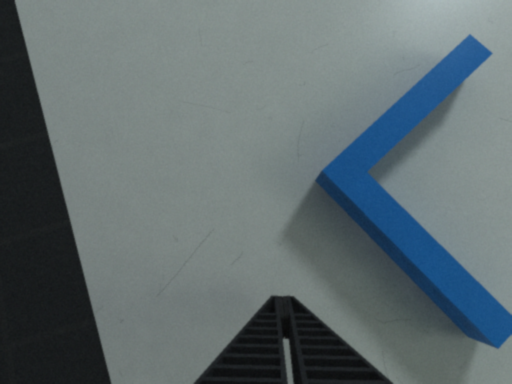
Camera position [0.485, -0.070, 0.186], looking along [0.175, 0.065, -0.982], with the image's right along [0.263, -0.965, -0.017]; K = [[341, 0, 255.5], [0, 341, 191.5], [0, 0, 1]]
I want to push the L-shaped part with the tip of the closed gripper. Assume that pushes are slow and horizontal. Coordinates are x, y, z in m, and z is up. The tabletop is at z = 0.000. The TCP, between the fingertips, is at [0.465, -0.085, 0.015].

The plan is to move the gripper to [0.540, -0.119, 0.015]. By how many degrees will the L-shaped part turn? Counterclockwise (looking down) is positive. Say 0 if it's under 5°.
-8

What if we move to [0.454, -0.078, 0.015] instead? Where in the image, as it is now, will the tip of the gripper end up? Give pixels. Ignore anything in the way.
[260, 325]

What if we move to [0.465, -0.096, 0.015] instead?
[304, 312]

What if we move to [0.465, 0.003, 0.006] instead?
[117, 256]

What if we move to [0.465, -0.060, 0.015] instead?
[232, 291]

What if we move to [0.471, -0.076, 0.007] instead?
[266, 287]
